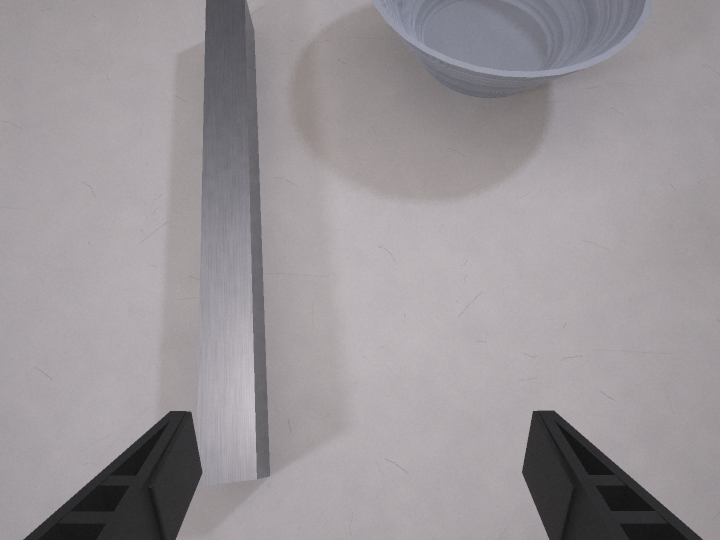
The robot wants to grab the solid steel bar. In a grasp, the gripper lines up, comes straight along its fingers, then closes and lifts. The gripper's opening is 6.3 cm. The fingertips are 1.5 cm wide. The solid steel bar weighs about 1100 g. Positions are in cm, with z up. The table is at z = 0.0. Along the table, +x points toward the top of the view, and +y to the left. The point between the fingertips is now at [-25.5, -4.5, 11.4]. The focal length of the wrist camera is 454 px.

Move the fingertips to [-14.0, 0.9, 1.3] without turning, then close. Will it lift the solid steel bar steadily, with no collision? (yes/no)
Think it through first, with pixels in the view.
Open fingertips: [187, 197] and [315, 196]
Their height above the table: 1.3 cm
Way in: clear.
The fingers overlap it by 2.5 cm from their tips.
Width at the pads: 2.4 cm
Once gripped, the pads press on it about 5° from head-on.
Weight: about 1100 g
Center of mass: [232, 197]
The pads can hold that.
Answer: yes

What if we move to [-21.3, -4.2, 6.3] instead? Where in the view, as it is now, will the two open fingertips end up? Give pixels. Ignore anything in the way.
[256, 310] and [447, 310]

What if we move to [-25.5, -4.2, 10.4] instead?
[196, 443] and [496, 443]

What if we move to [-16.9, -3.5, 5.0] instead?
[256, 212] and [416, 212]

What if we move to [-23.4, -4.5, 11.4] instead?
[211, 331] and [512, 330]
